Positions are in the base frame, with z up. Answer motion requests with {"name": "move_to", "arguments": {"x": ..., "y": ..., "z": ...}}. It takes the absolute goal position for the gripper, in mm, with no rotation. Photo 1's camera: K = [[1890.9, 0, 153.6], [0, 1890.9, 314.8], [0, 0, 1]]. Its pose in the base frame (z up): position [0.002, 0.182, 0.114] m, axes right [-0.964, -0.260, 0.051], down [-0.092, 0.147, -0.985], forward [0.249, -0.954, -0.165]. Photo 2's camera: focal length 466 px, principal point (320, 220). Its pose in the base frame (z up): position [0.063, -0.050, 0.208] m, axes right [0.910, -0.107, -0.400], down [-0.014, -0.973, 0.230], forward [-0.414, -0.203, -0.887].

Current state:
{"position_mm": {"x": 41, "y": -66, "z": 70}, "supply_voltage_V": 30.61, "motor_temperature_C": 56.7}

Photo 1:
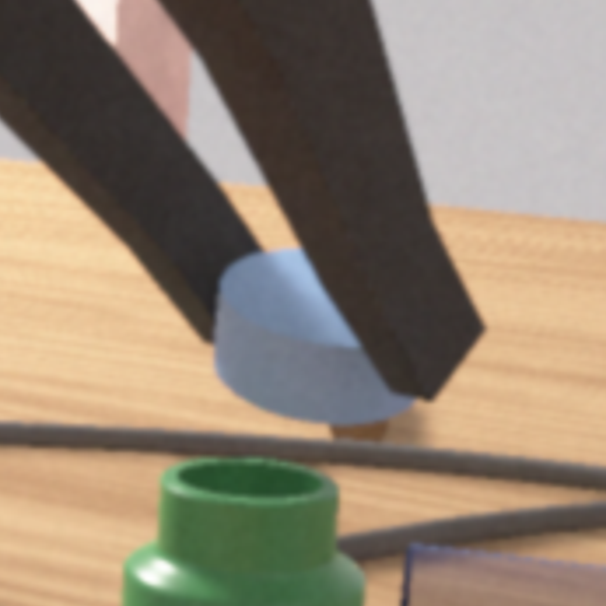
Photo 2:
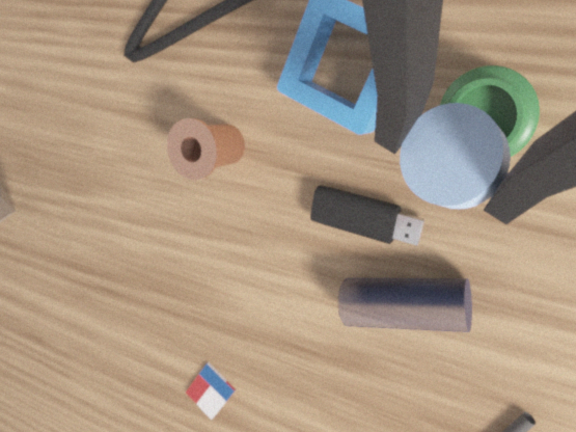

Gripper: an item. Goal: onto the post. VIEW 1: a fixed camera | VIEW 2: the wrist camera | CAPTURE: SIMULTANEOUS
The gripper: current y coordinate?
-66
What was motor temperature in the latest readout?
56.7 C
